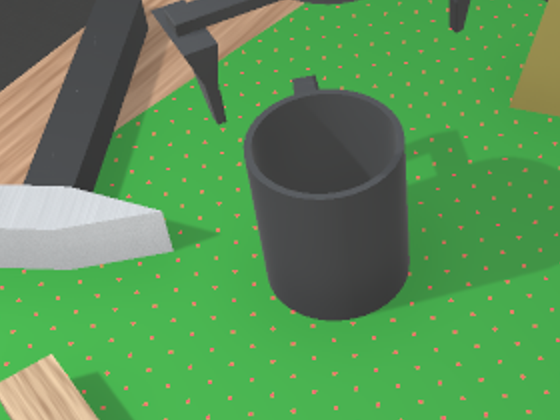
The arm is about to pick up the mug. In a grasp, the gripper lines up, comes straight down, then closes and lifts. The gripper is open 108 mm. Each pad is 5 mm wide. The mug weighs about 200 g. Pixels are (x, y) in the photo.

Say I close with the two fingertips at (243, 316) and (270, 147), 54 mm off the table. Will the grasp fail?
Yes
